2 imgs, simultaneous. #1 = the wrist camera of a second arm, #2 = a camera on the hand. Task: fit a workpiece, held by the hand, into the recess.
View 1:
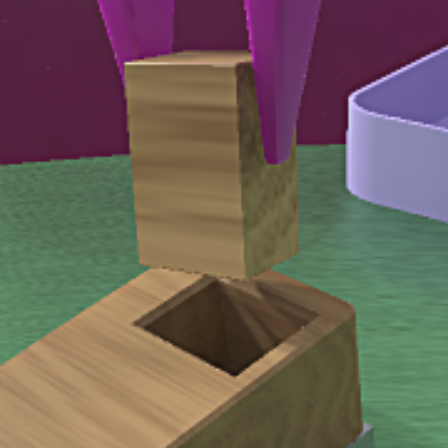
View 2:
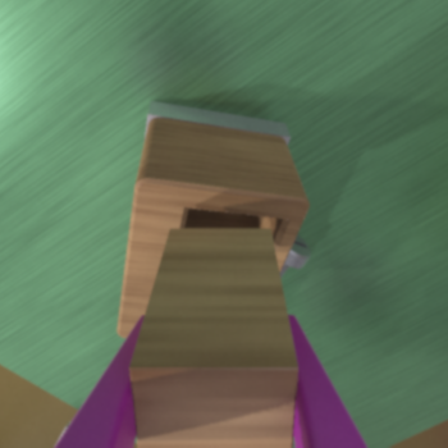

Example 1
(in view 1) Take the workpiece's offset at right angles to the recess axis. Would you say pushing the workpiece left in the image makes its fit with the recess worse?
No
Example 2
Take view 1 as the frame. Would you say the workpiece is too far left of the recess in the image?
No
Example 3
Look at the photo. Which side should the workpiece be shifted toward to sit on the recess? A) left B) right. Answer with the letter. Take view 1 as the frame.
A
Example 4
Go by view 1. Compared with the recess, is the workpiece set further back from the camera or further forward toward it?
Further back
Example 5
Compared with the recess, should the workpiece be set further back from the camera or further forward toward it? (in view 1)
Further forward
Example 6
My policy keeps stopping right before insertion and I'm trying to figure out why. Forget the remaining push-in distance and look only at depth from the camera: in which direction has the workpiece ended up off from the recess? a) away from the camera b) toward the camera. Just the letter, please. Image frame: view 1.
a
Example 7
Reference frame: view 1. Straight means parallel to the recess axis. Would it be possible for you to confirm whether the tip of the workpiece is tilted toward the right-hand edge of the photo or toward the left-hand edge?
It is tilted toward the left-hand edge.
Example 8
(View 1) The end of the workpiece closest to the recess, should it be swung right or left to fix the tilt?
It should be swung right.
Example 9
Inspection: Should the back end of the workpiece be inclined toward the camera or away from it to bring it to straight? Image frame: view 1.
The back end should be inclined 15° toward the camera.
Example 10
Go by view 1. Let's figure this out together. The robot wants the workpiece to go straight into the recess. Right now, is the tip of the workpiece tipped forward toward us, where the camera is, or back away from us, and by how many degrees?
Forward toward us, 15 degrees.
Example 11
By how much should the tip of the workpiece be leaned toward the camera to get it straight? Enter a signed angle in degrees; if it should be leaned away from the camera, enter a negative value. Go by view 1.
-15°
